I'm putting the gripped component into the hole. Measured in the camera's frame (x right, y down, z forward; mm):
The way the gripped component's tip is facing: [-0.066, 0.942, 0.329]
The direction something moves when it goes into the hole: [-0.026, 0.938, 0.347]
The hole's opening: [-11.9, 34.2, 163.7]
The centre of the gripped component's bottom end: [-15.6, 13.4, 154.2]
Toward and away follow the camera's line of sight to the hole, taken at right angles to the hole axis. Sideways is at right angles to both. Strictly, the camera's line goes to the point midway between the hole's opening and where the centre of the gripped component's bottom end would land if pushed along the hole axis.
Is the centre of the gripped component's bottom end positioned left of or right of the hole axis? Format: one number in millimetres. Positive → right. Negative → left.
-4.4
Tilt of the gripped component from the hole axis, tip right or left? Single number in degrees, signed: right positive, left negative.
-2
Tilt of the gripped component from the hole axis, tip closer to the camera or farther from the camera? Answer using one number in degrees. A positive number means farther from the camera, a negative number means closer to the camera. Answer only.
-1
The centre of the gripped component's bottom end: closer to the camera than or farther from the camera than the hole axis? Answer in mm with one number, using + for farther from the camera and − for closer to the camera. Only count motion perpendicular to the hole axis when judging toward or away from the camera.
-1.4
